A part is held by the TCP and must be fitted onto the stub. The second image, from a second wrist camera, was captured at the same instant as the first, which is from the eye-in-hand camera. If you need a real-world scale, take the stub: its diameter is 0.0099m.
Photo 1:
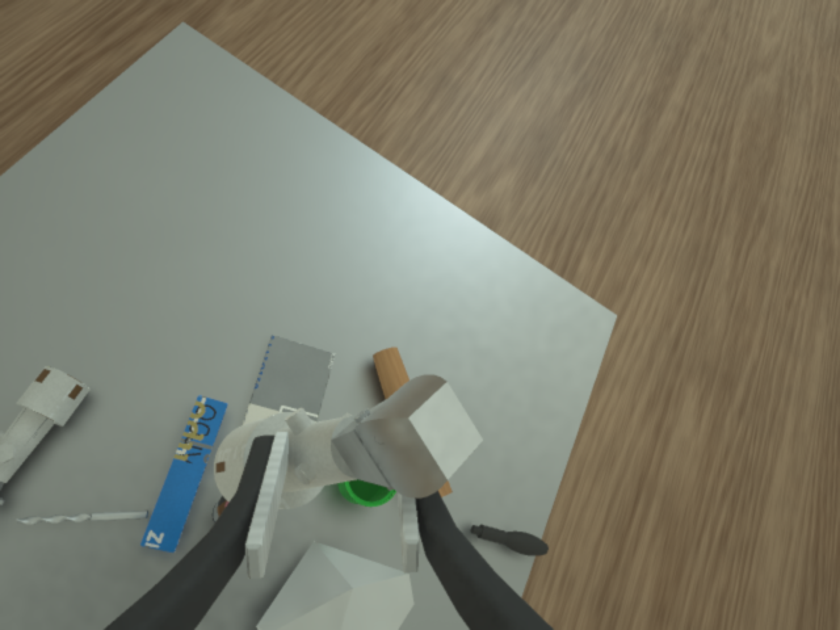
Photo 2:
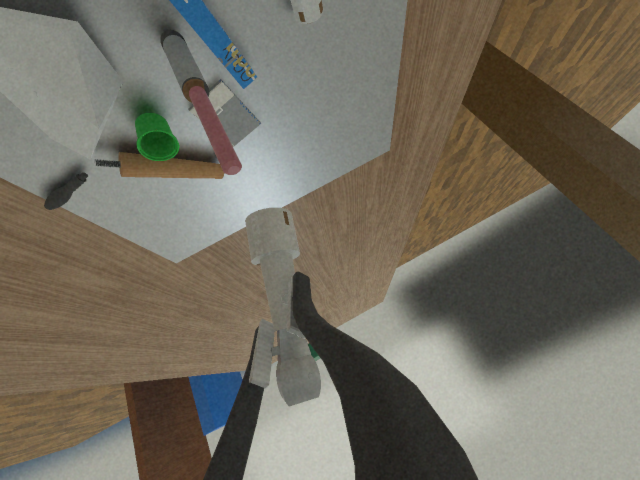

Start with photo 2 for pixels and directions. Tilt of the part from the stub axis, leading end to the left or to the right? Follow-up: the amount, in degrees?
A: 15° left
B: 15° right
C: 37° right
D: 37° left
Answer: B
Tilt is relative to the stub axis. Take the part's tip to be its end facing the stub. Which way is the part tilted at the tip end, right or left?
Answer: Right
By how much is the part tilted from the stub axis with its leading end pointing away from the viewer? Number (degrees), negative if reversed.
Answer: -8
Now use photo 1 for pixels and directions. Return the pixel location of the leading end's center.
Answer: [256, 465]
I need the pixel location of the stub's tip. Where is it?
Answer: [253, 495]
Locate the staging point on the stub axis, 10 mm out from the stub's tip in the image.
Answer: [256, 493]
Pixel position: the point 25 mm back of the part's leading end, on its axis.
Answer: [299, 457]
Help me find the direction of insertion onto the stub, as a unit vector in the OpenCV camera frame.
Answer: [-0.35, 0.35, 0.87]
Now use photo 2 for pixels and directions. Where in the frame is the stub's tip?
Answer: [233, 170]
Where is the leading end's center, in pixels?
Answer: [268, 217]
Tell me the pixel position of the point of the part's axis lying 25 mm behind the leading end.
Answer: [278, 269]
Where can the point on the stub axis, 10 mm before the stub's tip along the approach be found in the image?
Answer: [240, 184]
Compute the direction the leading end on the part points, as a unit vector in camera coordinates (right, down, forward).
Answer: [-0.22, -0.93, 0.30]
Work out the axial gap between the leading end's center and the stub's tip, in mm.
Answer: 32.4 mm
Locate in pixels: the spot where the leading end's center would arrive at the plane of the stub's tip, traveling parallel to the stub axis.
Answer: [245, 170]
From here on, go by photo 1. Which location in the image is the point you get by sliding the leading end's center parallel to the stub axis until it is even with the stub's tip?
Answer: [245, 477]
